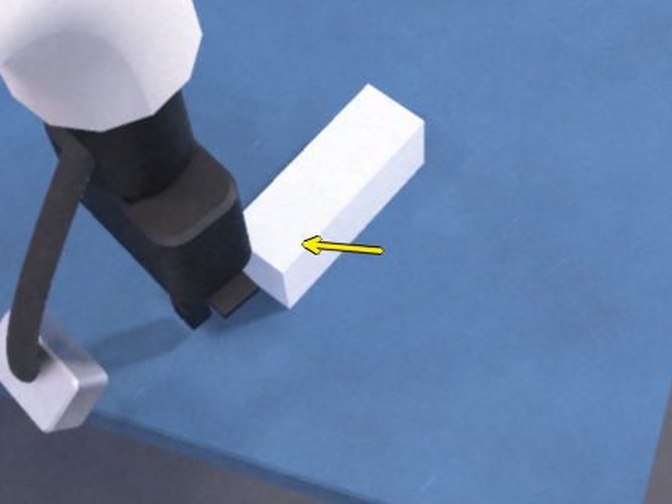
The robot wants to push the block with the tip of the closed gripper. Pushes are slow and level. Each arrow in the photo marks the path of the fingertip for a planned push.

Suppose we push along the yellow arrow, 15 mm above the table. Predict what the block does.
It slides, and turns clockwise by about 20° (seen from above).

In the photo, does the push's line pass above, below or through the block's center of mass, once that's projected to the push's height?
Below it

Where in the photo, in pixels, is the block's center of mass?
[329, 194]
